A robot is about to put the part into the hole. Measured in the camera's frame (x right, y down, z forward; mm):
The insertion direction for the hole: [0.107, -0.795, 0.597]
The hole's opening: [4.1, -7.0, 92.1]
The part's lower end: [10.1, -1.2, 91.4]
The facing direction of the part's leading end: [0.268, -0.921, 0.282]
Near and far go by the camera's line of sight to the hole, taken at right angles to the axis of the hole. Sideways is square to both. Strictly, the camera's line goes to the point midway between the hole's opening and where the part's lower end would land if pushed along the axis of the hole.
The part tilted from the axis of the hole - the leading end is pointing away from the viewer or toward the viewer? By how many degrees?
Toward, 19 degrees

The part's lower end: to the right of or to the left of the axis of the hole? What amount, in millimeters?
Right, 6.6 mm

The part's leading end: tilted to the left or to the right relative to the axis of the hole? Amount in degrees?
Right, 10 degrees

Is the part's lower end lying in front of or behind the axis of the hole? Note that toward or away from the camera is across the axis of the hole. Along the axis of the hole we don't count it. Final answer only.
Behind
